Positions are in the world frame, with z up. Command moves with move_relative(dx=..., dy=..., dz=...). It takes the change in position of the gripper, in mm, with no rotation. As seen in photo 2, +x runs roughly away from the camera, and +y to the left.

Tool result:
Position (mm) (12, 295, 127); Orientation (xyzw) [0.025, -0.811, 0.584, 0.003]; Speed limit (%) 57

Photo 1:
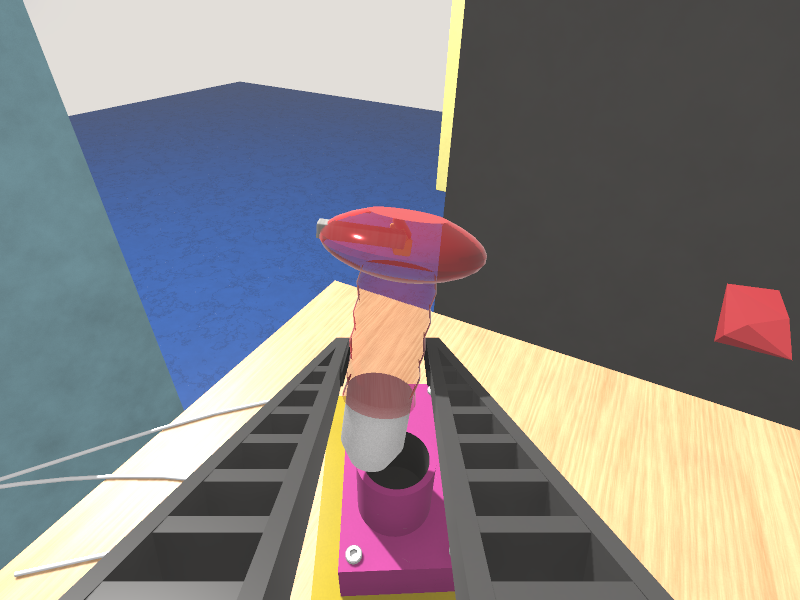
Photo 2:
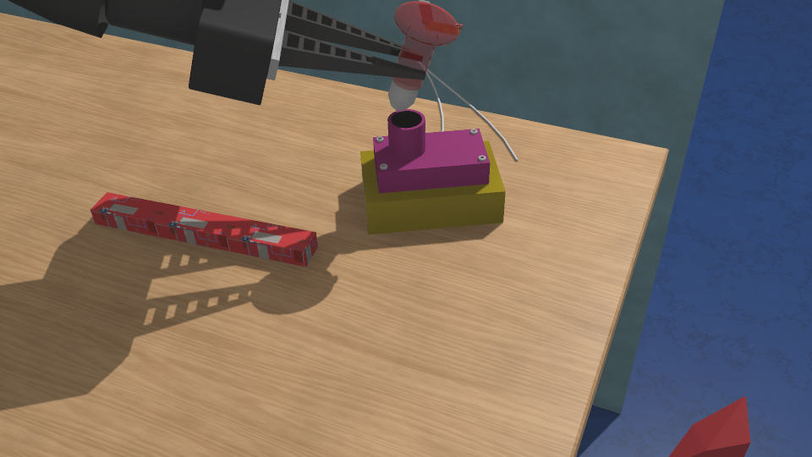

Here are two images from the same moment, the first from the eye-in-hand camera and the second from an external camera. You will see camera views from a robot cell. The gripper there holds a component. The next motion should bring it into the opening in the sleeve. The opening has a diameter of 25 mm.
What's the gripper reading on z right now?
127
